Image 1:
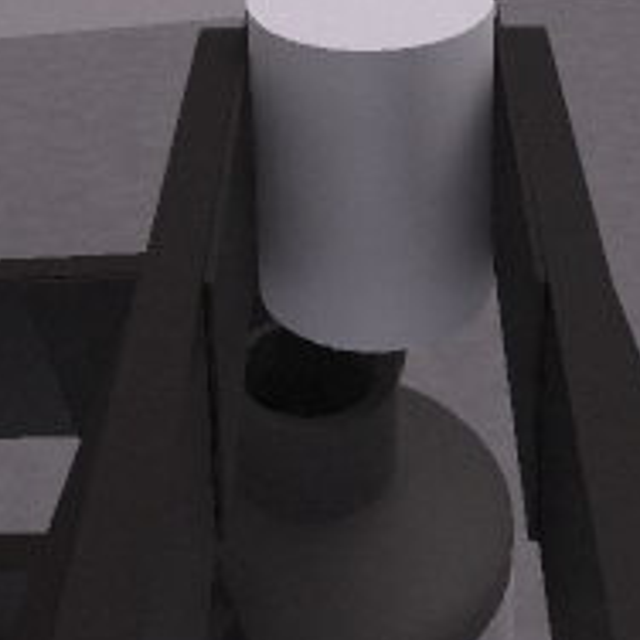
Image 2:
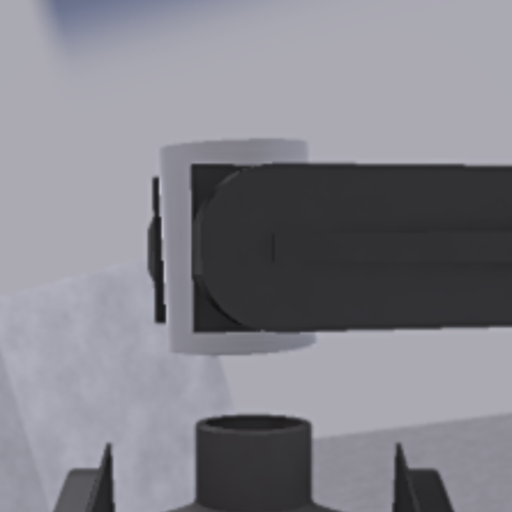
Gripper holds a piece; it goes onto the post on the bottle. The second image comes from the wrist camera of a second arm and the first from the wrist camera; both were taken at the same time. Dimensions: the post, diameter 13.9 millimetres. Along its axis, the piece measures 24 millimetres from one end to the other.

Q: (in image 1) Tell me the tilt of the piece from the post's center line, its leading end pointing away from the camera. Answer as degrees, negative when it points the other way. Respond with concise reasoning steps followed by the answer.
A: Leading end at (376, 281)
20 mm back along its center line: (371, 47)
If it were straight, that would be at (374, 54)
The difference has a component of 6.9 px away from the camera
At about 6.64 px/mm, that's 6.9 / 6.64 = 1.0 mm
Its rear end leans asin(1.0 / 20) = 3° that way, so its leading end points toward the camera
Answer: -3

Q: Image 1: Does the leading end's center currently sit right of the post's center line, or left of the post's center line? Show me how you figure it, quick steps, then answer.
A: Leading end at (376, 281), post at (310, 367)
Gap along the axis ≈ 8.5 mm
Pushed straight on, it lands at (376, 370)
Its miss has a component of 66.4 px right
Scale that way ≈ 12.52 px/mm
Offset = 66.4 / 12.52 = 5.3 mm
Answer: right
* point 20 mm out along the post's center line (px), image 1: (304, 151)
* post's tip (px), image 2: (253, 422)
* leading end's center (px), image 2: (242, 346)
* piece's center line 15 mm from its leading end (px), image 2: (236, 223)
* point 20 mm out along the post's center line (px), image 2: (253, 251)
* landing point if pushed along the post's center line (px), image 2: (242, 415)

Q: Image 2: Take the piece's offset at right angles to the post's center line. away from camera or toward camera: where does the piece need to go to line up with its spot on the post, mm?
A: toward camera, 5.1 mm

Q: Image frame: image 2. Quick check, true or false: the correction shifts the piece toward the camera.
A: True
